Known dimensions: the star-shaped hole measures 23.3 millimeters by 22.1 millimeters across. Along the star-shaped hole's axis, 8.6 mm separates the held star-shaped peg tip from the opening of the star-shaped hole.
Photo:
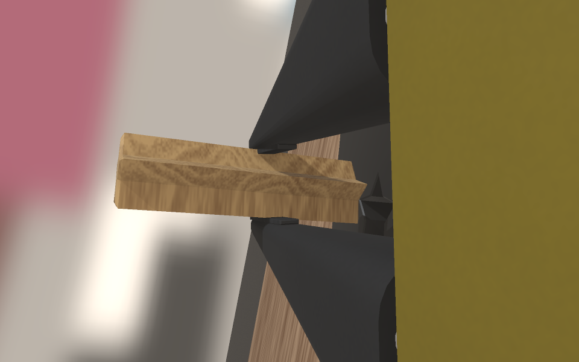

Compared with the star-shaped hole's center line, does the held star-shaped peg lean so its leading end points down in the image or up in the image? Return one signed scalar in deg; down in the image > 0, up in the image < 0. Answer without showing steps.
0
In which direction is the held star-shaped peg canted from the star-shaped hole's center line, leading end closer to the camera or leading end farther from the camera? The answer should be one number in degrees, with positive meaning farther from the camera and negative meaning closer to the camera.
8
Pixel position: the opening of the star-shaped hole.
(374, 214)
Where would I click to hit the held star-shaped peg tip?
(350, 195)
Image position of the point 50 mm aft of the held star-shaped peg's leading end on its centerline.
(180, 179)
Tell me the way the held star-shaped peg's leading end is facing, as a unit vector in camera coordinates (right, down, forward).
[0.92, 0.09, 0.39]
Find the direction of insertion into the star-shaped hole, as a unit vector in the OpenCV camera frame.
[0.96, 0.10, 0.26]
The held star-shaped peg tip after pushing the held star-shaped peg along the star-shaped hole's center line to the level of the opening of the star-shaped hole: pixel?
(377, 197)
